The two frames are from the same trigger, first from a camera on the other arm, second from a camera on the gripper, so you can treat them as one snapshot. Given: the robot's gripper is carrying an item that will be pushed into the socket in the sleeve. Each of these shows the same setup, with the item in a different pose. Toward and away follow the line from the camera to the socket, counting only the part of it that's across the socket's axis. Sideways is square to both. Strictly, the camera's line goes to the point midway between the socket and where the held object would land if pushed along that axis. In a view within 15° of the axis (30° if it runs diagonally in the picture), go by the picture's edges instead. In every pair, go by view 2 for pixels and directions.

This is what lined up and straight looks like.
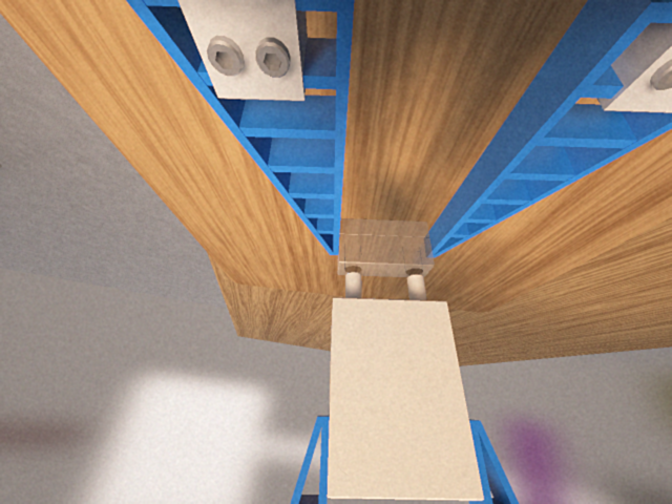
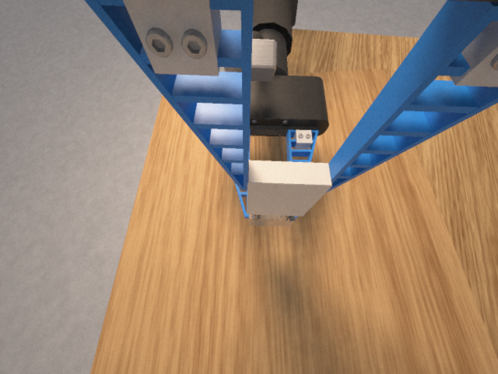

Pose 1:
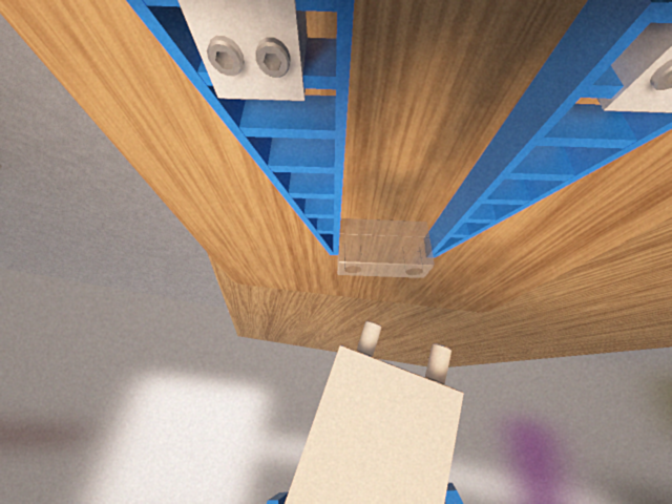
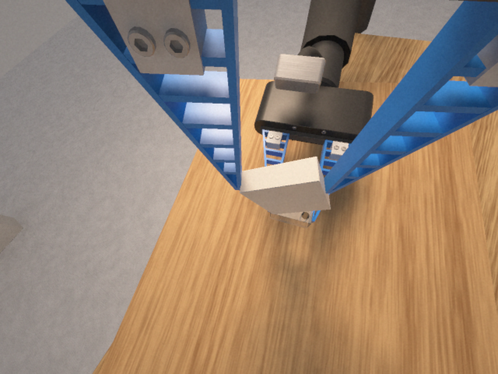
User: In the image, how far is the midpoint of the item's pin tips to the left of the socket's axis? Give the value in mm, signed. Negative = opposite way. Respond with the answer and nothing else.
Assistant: -8

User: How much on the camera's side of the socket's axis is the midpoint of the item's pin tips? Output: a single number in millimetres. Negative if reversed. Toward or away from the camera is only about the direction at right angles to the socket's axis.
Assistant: 1
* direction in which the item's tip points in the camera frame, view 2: [0.44, 0.33, 0.84]

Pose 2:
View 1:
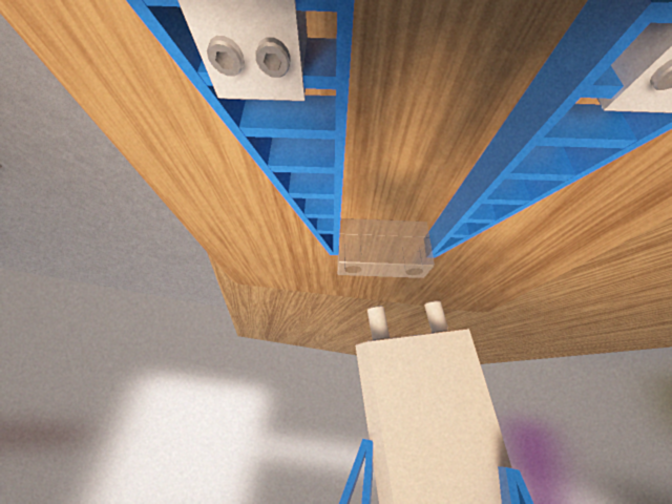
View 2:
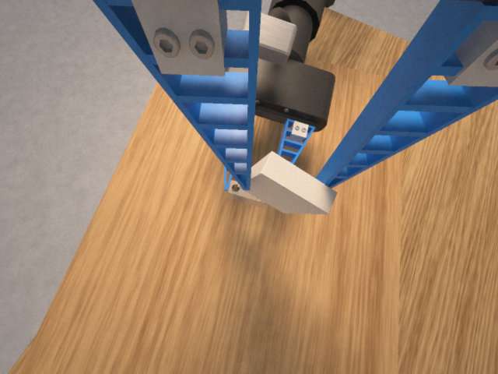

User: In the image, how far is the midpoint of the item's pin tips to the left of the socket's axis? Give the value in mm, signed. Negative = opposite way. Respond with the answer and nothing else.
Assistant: -8

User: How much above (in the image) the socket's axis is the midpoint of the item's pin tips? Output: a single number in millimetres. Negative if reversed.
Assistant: -6
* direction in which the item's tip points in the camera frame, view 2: [-0.25, 0.12, 0.96]
